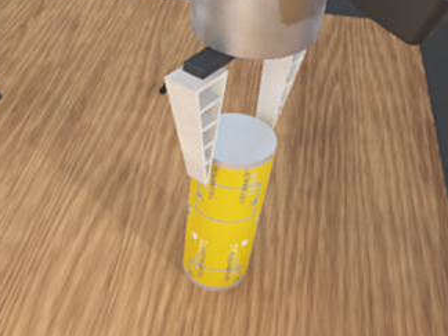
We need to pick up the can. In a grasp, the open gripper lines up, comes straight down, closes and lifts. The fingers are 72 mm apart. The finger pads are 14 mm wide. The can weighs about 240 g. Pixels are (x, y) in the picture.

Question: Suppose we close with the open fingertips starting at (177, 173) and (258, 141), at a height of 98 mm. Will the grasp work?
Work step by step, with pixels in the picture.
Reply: Way in: clear.
The fingers overlap it by 36 mm from their tips.
They meet a corner or a slope.
That's too steep for friction to hold.
Answer: No
